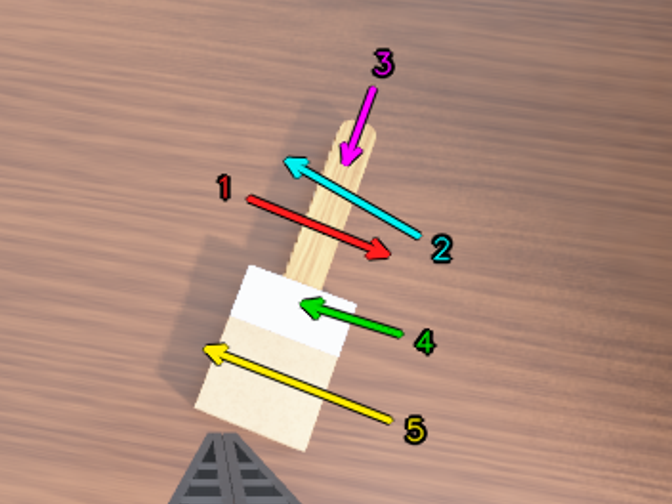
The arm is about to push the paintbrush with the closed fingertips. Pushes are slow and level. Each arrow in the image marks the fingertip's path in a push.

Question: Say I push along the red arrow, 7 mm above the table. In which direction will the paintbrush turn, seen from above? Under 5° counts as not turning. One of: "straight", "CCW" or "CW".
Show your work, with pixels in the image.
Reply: The push goes from [250, 198] to [385, 254].
In the image, it goes mostly right.
The center of mass is at [294, 301].
The push's line passes above the center of mass.
Pushing right, above the center of mass, turns it clockwise.
Answer: CW
